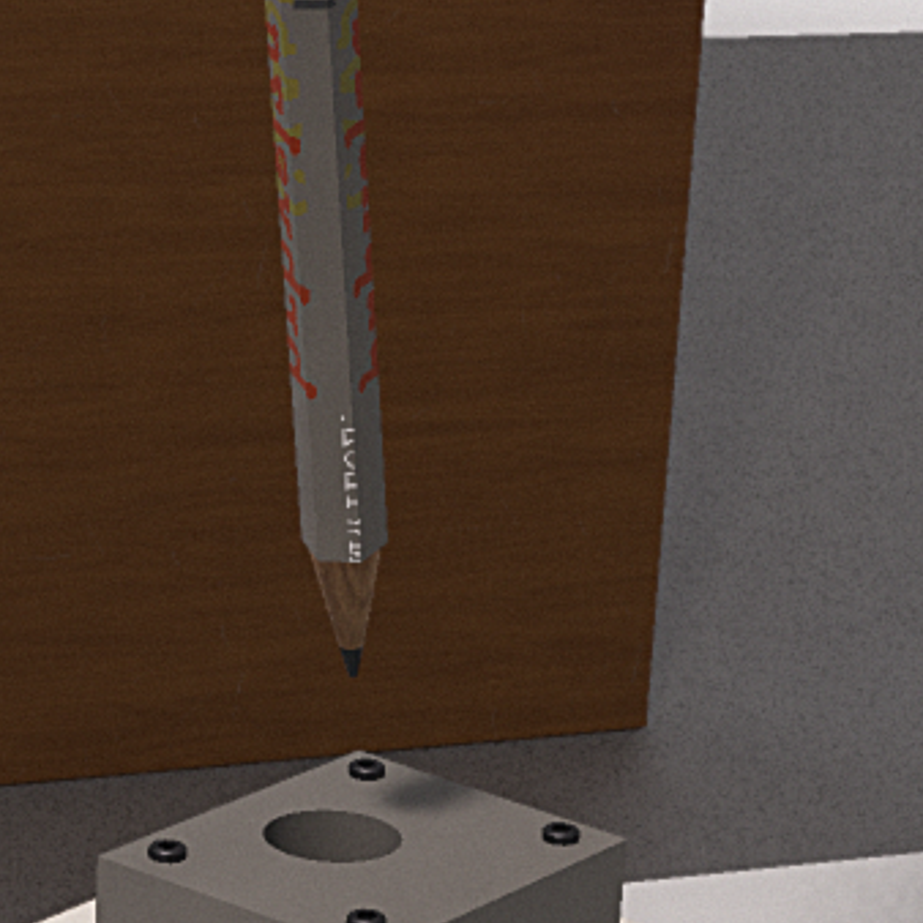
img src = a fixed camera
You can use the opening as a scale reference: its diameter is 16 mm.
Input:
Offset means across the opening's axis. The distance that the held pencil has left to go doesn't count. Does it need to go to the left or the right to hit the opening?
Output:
left
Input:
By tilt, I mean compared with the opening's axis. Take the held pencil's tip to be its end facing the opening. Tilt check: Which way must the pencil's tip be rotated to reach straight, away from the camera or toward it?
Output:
The tip must be rotated 16° toward the camera.
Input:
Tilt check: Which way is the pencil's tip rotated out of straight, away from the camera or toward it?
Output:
The tip is rotated 16° away from the camera.
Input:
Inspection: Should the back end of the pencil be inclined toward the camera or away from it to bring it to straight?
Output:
The back end should be inclined 16° away from the camera.
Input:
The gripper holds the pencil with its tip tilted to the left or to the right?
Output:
The tip is tilted to the right.
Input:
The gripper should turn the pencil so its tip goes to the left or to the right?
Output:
So the tip goes to the left.
